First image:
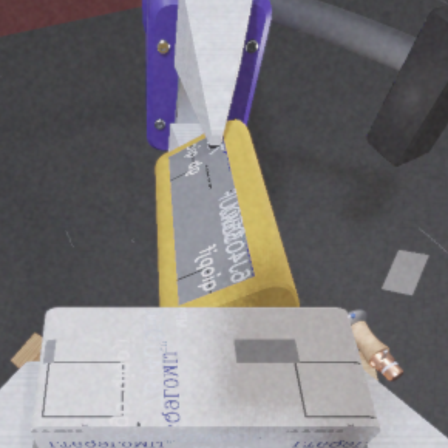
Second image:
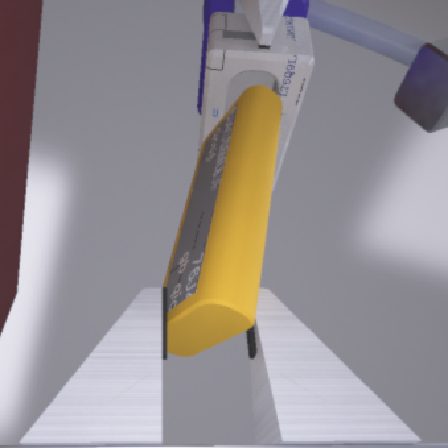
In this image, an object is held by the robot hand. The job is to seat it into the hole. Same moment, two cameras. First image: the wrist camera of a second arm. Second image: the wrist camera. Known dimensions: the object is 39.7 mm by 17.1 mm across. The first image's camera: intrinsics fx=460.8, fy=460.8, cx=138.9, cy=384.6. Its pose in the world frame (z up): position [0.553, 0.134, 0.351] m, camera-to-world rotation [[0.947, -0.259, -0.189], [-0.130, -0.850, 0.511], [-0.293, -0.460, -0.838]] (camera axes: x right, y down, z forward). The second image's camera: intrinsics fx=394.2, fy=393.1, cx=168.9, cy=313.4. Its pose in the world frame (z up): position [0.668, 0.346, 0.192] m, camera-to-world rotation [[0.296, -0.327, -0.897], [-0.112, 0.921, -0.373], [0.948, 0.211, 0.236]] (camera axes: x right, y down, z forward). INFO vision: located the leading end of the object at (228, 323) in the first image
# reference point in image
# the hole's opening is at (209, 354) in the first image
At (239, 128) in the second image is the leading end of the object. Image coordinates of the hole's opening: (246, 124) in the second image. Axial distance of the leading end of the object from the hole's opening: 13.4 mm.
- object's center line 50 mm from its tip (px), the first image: (212, 221)
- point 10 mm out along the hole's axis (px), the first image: (206, 324)
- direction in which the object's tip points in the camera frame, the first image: [0.00, 0.80, -0.60]
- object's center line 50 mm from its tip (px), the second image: (220, 218)
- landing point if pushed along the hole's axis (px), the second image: (239, 108)
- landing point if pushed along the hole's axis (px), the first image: (232, 363)

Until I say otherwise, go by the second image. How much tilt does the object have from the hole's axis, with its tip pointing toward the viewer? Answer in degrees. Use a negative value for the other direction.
-2

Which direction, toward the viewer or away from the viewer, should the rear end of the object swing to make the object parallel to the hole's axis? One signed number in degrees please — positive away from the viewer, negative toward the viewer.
2

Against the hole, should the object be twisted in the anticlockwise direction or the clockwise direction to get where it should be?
anticlockwise

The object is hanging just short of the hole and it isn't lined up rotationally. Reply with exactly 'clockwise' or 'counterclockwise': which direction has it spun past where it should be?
clockwise

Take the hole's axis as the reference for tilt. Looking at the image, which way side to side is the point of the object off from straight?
Right

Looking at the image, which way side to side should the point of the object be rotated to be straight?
Left

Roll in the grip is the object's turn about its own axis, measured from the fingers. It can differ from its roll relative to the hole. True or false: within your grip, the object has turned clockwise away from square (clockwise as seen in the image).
True

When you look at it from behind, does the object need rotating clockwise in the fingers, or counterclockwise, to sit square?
counterclockwise

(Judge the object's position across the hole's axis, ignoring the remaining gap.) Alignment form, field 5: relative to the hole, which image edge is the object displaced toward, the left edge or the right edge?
Left edge

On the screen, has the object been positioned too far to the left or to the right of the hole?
It has been positioned too far to the left.

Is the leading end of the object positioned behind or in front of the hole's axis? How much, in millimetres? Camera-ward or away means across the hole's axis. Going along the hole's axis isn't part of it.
in front, 7 mm

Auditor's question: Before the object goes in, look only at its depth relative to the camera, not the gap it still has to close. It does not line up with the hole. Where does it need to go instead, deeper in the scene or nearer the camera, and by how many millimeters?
Deeper in the scene, 7 mm

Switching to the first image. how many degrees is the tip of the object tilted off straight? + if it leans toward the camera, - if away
+7°

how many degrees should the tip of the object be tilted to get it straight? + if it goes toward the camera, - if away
-7°
